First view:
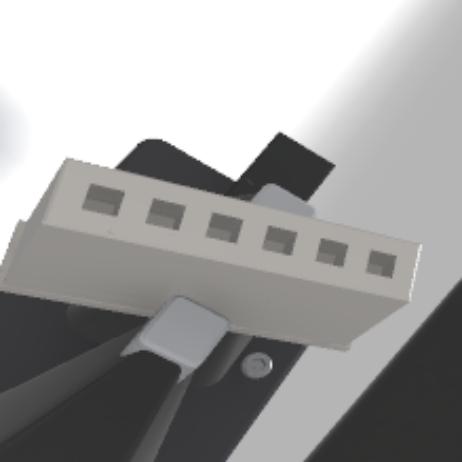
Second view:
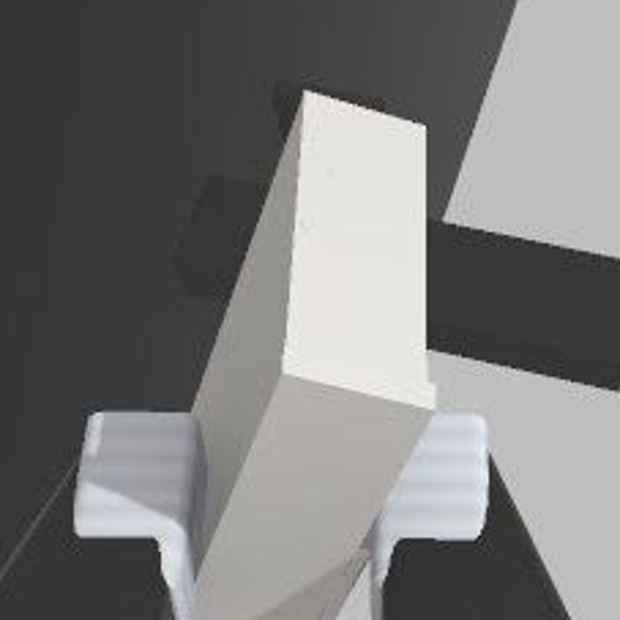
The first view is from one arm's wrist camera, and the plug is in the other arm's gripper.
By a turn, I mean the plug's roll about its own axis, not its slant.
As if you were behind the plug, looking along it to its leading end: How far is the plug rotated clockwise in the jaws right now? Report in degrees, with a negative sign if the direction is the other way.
+19.6
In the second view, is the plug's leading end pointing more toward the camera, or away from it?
away
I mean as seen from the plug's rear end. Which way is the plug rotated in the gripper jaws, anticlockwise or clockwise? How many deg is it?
19.6° clockwise
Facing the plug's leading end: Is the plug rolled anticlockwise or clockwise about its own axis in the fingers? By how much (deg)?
19.6° anticlockwise
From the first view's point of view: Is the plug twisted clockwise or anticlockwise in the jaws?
anticlockwise
